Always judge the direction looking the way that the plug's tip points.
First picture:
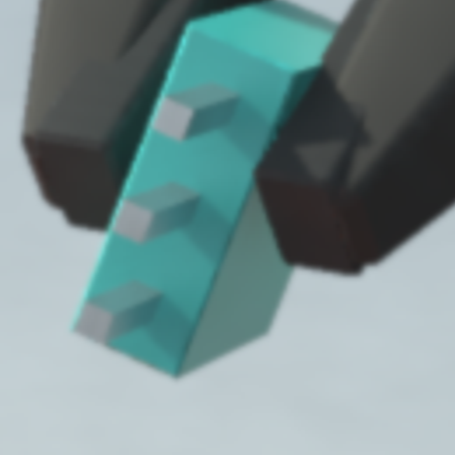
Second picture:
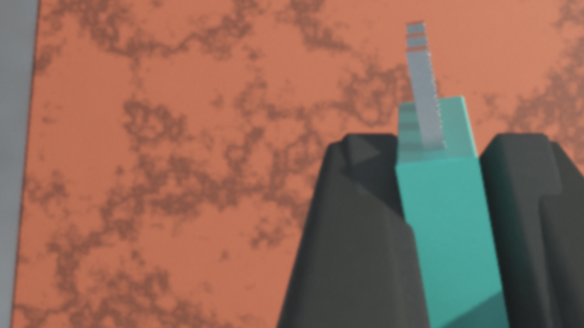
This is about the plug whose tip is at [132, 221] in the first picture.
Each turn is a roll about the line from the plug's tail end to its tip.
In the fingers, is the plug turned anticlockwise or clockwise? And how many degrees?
16 deg anticlockwise
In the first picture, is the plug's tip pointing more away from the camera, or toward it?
toward
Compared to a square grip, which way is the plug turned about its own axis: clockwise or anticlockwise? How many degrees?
16 deg anticlockwise
